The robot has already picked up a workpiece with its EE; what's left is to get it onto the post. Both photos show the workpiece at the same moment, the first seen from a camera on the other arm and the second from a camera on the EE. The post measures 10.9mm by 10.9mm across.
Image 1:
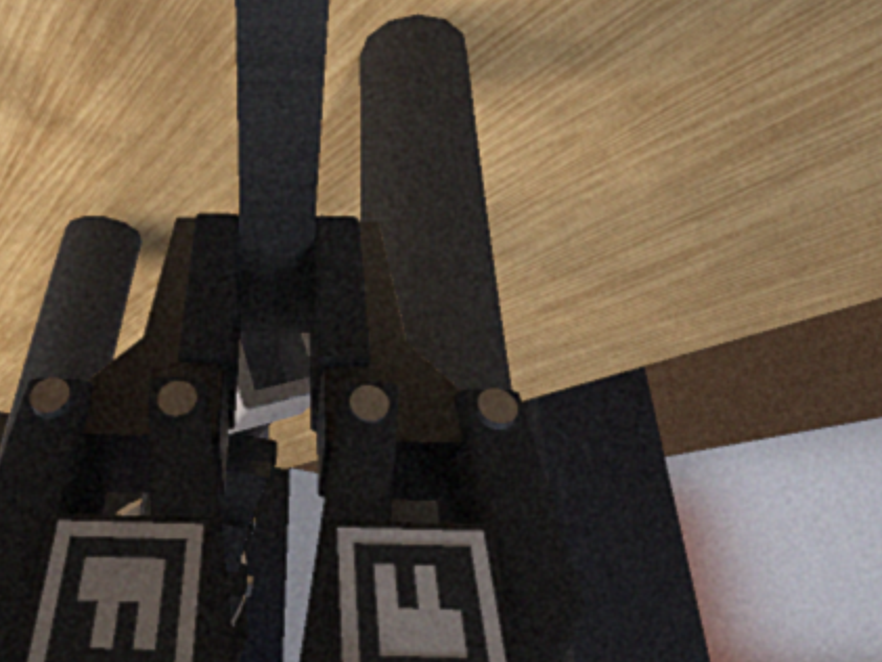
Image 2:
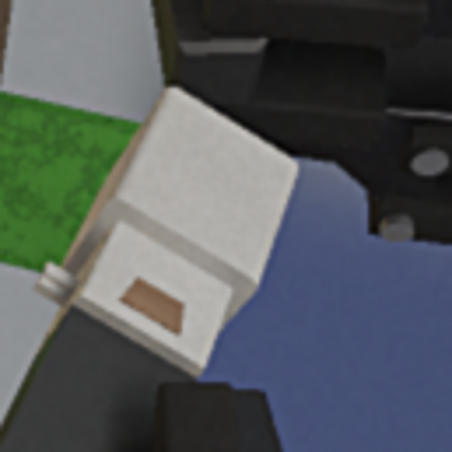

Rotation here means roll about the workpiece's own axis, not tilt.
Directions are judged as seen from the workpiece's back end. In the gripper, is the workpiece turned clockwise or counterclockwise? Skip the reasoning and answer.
Clockwise
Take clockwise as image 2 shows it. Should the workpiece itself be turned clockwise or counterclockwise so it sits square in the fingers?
Counterclockwise
